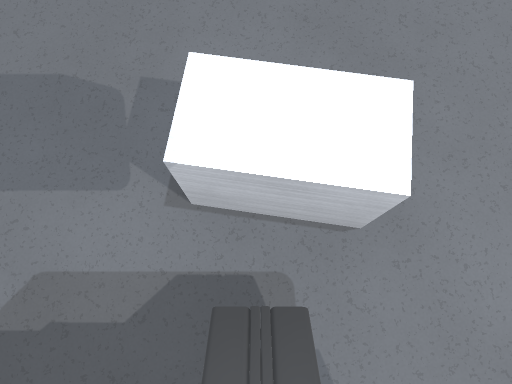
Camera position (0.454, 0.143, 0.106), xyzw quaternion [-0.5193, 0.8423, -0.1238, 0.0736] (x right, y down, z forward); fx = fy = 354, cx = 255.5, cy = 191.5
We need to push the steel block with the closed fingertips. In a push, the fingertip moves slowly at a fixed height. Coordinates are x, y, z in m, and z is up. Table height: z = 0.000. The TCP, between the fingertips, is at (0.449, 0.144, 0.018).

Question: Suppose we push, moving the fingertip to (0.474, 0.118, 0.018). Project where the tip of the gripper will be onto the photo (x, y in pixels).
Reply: (304, 180)

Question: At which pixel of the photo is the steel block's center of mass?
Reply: (285, 151)

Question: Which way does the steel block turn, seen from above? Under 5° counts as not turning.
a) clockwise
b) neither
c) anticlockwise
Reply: c
